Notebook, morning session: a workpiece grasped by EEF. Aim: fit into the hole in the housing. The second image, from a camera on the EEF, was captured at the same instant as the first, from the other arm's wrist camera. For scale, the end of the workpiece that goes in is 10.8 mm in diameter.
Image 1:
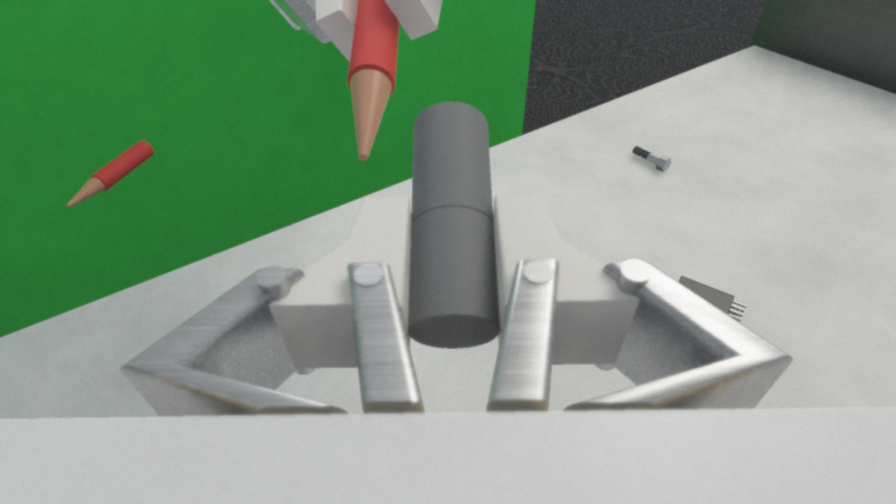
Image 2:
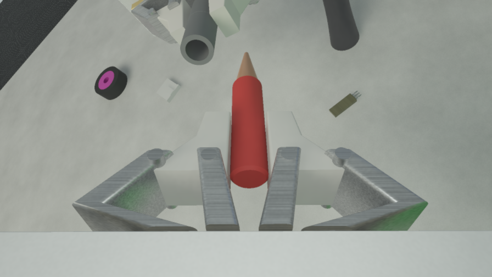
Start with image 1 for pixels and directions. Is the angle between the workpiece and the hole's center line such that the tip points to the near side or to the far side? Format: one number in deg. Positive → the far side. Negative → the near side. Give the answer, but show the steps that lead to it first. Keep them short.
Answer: Tip at (363, 157)
50 mm back along its center line: (377, 25)
If it were straight, that would be at (375, 19)
The difference has a component of 5.5 px to the far side
At about 3.03 px/mm, that's 5.5 / 3.03 = 1.8 mm
Its tail end leans asin(1.8 / 50) = 2° that way, so its tip points to the near side
=> -2
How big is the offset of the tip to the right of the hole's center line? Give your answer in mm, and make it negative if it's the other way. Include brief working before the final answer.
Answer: Tip at (363, 157), hole at (450, 129)
Gap along the axis ≈ 1.8 mm
Pushed straight in, it lands at (362, 163)
Its miss has a component of 86.6 px left
Scale that way ≈ 4.42 px/mm
Offset = 86.6 / 4.42 = 19.6 mm
=> -19.6
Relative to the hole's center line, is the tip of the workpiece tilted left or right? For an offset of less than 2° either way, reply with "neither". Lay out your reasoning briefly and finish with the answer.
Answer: Tip at (363, 157)
50 mm back along its center line: (377, 25)
If it were straight, that would be at (375, 19)
The difference has a component of 1.9 px right
At about 3.53 px/mm, that's 1.9 / 3.53 = 0.5 mm
Its tail end leans asin(0.5 / 50) = 1° that way, so its tip points left
=> neither
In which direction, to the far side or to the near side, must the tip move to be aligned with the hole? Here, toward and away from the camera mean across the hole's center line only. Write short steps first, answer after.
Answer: Image 1: tip at (363, 157), hole at (450, 129)
Image 2: tip at (246, 54), hole at (197, 50)
Let g be the gap along the axis, d the offset away from image 1's camera, and s the offset to the right in image 1
s ≈ -19.6 mm
In image 1 it looks -6.2 mm out along the axis: 0.74 g - 0.67 d - 0.08 s = -6.2
In image 2 it looks -4.6 mm out along the axis: 0.51 g + 0.55 d + 0.66 s = -4.6
Solving: g = 1.8 mm, d = 13.5 mm
=> near side
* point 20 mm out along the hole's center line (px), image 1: (449, 65)
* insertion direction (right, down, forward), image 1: [0.01, 0.87, -0.49]
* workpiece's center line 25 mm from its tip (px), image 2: (247, 86)
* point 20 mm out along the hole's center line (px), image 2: (191, 74)
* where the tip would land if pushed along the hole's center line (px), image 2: (246, 52)
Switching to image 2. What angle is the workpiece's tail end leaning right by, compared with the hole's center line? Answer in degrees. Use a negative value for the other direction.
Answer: 1
